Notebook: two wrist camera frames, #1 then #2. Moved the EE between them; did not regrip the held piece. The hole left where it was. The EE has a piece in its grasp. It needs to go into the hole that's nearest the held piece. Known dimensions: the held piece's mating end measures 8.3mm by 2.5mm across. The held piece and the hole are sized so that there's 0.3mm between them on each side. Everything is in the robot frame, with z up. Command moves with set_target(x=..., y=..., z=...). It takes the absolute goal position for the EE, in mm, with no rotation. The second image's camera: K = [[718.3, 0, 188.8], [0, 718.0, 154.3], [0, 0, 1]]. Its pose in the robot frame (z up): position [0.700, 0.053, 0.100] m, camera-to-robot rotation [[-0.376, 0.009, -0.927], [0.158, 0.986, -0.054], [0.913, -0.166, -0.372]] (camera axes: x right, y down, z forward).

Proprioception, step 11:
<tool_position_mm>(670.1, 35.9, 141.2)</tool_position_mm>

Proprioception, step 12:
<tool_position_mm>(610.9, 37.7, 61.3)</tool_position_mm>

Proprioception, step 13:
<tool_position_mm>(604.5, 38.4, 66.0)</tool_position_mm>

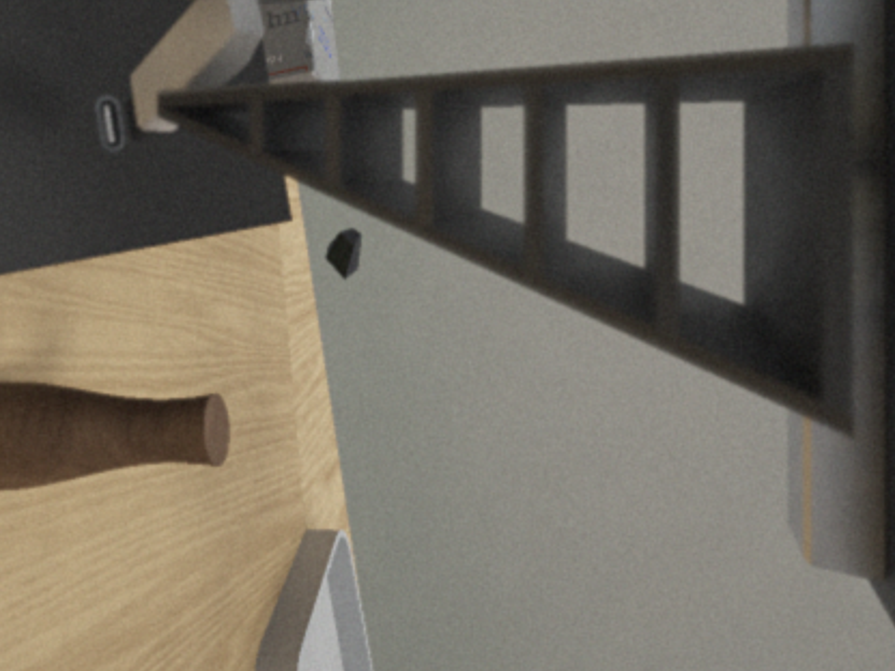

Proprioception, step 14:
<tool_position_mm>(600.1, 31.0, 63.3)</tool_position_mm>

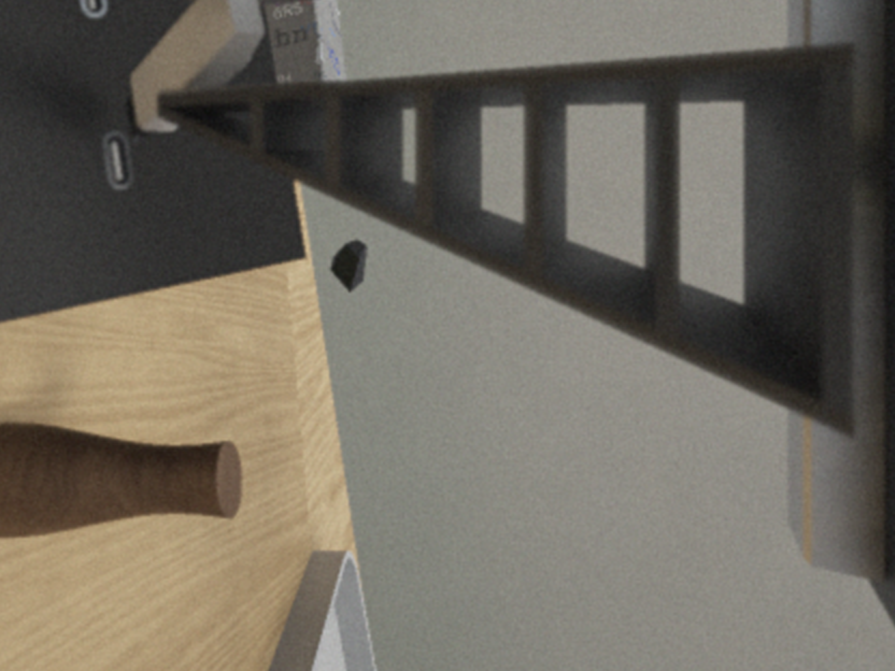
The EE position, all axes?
(600.1, 31.0, 63.3)
